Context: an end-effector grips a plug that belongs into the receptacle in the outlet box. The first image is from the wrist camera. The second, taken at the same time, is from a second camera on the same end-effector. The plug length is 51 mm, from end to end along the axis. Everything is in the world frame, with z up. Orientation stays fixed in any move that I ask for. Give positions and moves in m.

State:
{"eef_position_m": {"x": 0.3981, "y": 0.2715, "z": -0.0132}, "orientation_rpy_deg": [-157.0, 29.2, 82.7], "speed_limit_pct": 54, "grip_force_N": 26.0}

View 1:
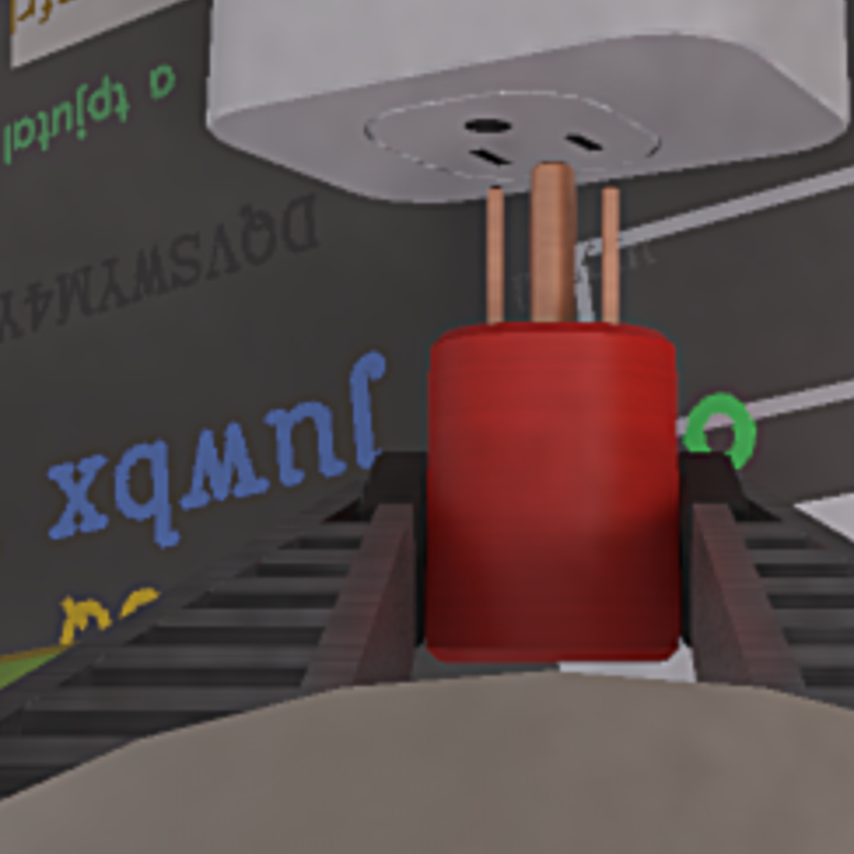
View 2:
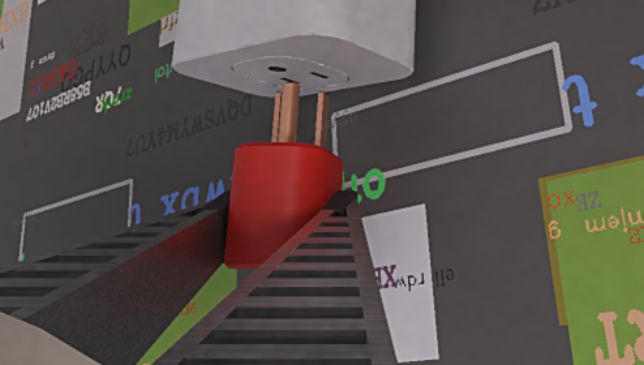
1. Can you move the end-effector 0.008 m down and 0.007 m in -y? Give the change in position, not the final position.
{"x": 0.0000, "y": -0.0070, "z": -0.0080}

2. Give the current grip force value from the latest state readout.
26.0 N
